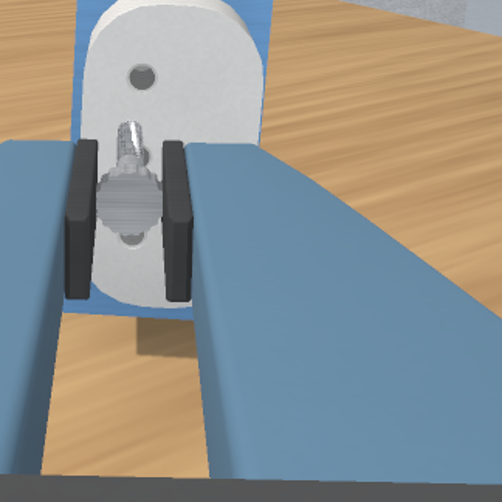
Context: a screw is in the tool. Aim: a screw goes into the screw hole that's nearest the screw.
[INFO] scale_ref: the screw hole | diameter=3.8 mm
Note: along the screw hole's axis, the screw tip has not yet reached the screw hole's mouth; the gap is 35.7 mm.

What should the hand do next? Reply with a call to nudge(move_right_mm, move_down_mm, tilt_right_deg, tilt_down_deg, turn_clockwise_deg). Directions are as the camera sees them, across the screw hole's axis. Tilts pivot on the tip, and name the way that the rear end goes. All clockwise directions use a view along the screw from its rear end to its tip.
nudge(1.6, 2.6, 0, -5, 0)
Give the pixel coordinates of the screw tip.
[130, 130]
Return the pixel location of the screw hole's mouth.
[142, 78]
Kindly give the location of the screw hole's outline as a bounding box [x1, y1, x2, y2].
[129, 66, 154, 90]
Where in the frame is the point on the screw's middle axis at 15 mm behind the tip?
[129, 183]
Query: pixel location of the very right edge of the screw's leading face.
[142, 130]
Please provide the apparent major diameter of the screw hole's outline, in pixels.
26
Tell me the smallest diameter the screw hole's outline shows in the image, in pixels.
25
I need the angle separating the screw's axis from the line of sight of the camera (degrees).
22
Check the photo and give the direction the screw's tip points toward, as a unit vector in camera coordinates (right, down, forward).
[0.02, -0.35, 0.94]
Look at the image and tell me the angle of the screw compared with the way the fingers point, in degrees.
5
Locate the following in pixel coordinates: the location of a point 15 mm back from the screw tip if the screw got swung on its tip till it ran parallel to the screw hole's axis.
[129, 171]
